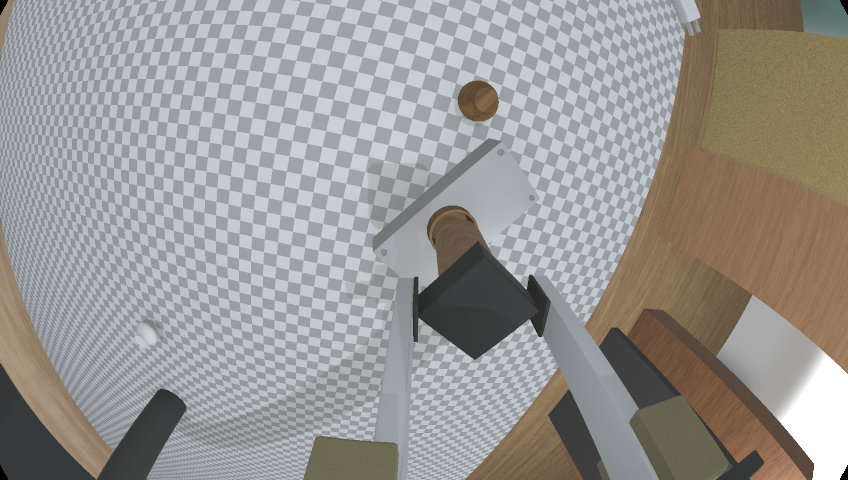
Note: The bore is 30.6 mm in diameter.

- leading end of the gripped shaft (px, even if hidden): (458, 240)
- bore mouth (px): (454, 233)
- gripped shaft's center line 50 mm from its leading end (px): (469, 276)
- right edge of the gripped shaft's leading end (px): (478, 240)
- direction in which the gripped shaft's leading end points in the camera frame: [0.00, -0.35, 0.94]
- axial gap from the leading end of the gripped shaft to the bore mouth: 0.0085 m
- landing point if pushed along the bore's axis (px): (455, 235)
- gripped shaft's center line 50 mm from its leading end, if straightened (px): (485, 280)
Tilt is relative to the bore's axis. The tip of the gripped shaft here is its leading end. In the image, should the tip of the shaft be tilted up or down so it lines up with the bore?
up
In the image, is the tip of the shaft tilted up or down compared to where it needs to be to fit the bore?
down
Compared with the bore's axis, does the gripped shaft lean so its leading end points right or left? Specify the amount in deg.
right, 9.5 deg
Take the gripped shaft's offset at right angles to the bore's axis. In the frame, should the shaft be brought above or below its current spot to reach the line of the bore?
Above
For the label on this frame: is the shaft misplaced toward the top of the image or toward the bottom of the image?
Bottom
